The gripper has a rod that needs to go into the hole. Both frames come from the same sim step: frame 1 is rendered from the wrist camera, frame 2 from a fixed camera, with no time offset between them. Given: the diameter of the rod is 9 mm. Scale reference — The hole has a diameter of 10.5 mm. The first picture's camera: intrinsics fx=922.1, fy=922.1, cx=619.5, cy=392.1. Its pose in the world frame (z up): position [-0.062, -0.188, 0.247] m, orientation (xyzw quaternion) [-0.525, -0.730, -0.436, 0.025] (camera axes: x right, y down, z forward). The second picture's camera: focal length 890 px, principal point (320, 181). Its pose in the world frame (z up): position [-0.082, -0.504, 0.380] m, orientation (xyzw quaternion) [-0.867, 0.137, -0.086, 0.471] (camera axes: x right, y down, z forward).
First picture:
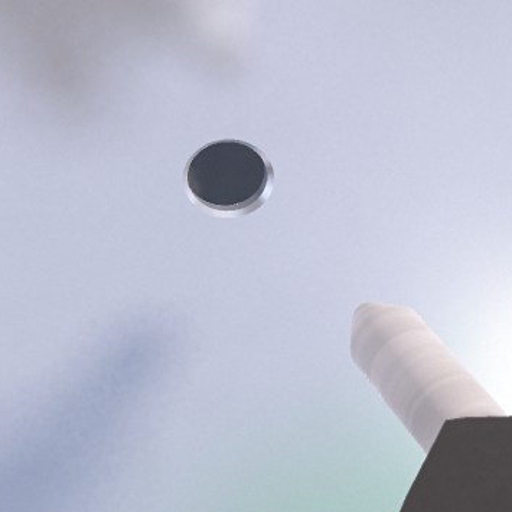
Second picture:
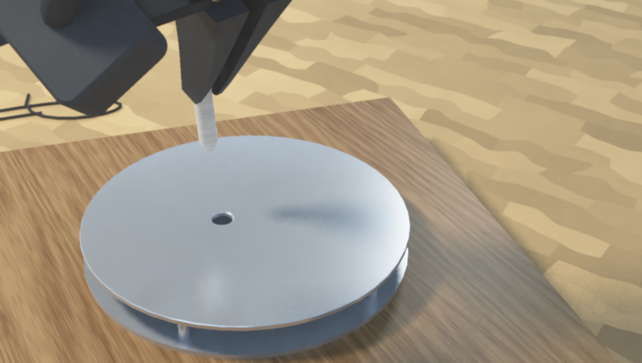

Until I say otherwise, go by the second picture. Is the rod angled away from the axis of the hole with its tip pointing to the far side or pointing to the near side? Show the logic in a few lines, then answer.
If it were straight, the rod would be seen about 59° from end-on
It's seen about 65° from end-on
Its tail end leans 65 - 59 = 6° to the far side, so its tip points to the near side
Answer: Near side
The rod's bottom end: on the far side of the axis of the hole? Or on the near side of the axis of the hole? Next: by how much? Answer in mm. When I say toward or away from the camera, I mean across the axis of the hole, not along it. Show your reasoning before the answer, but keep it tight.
The second picture: tip at (210, 150), hole at (222, 218)
The first picture: tip at (366, 314), hole at (229, 179)
Let g be the gap along the axis, d the offset away from the second picture's camera, and s the offset to the right in the second picture
s ≈ -4.2 mm
In the second picture it looks 32.9 mm out along the axis: 0.82 g + 0.57 d = 32.9
In the first picture it looks 7.1 mm across the axis (right is positive): 0.66 d - 0.76 s = 7.1
Solving: g = 36.0 mm, d = 5.9 mm
Answer: Far side, 5.9 mm
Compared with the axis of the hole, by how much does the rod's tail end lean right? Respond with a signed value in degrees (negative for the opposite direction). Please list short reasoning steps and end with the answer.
Tip at (210, 150)
20 mm back along its center line: (204, 112)
If it were straight, that would be at (208, 113)
The difference has a component of 3.1 px left
At about 2.14 px/mm, that's 3.1 / 2.14 = 1.4 mm
Its tail end leans asin(1.4 / 20) = 4° that way, so its tip points right
Answer: -4
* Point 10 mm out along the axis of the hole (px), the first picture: (247, 215)
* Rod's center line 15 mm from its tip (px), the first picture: (427, 387)
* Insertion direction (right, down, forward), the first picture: [-0.49, -0.61, 0.62]
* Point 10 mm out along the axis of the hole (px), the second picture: (221, 201)
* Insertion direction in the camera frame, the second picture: [-0.02, 0.84, 0.54]
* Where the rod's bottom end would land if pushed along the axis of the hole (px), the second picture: (213, 211)
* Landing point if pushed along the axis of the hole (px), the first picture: (283, 171)
